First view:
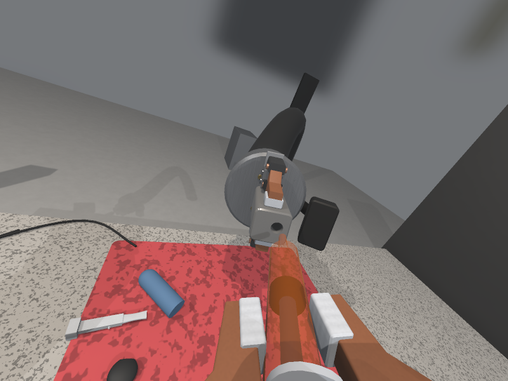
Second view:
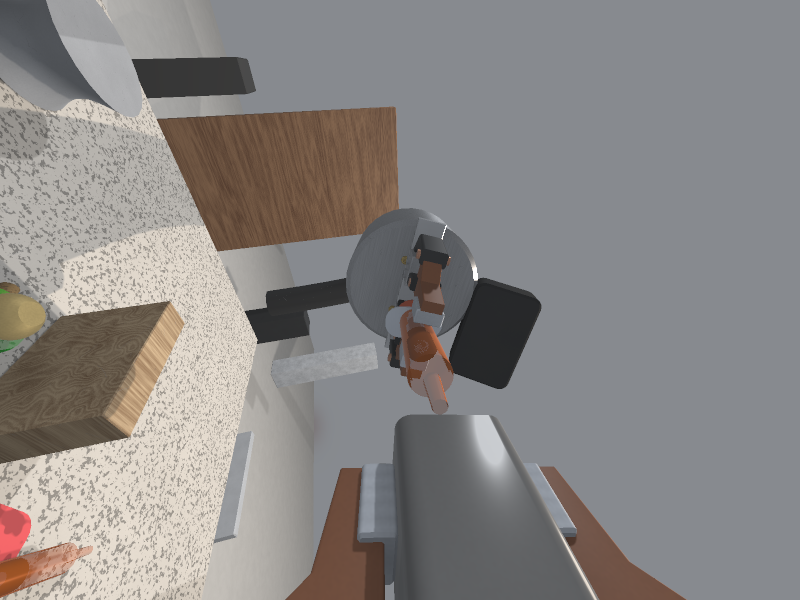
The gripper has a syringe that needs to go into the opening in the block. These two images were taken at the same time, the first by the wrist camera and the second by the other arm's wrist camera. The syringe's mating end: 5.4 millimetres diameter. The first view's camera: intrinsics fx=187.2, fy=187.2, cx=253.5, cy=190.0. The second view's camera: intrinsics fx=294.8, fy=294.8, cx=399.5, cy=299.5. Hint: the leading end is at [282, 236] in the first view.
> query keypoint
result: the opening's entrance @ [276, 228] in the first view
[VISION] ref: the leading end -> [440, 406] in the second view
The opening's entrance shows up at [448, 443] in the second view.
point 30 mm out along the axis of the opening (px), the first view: [282, 256]
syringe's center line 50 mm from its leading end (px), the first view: [287, 304]
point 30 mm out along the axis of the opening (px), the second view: [428, 373]
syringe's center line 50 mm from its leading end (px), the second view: [419, 341]
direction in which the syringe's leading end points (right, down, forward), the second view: [0.04, 0.20, -0.98]
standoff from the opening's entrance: 10 mm
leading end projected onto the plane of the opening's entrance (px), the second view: [448, 434]
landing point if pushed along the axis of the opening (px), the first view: [280, 229]

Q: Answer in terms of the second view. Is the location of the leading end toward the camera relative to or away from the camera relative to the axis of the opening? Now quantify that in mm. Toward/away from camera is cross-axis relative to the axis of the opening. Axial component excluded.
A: toward, 3 mm

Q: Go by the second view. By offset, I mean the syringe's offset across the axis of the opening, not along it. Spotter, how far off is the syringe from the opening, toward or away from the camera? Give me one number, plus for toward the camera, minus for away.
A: +3 mm

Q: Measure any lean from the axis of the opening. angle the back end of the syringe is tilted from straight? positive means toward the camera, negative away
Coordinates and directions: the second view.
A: -6°

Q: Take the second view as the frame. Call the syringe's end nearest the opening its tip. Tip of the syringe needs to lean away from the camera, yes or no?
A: Yes
